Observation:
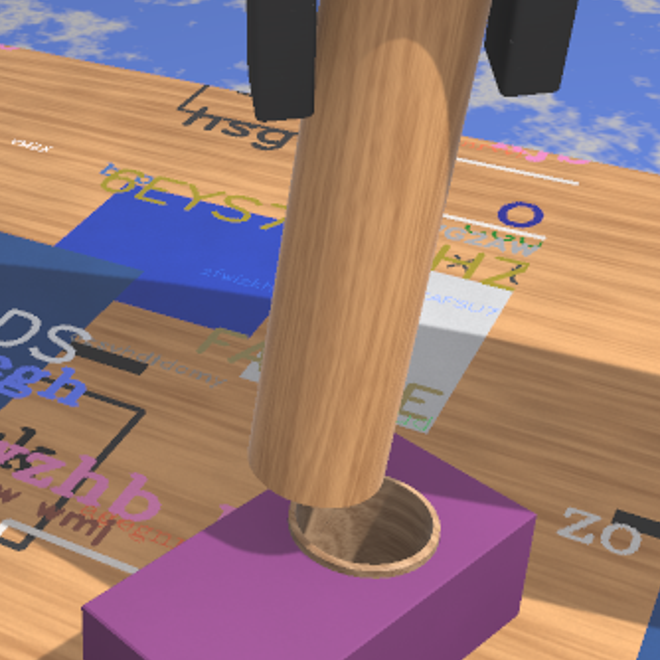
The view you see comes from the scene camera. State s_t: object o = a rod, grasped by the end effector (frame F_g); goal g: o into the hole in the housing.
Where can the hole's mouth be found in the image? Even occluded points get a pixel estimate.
(363, 517)
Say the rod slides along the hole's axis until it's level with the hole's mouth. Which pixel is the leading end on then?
(311, 520)
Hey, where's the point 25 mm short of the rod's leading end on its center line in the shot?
(335, 358)
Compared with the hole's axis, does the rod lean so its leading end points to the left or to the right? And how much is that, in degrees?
5° left
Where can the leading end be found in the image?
(315, 463)
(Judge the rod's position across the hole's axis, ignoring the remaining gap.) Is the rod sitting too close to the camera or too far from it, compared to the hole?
Too close
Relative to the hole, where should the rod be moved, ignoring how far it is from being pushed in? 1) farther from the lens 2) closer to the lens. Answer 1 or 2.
1
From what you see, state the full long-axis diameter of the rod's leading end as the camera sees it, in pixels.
138
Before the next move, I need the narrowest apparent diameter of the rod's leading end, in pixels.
83
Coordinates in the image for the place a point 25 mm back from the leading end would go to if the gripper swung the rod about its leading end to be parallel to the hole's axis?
(323, 358)
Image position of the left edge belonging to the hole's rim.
(295, 509)
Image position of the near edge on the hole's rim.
(360, 563)
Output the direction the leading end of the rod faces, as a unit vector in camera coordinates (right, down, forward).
[-0.05, 0.85, 0.52]
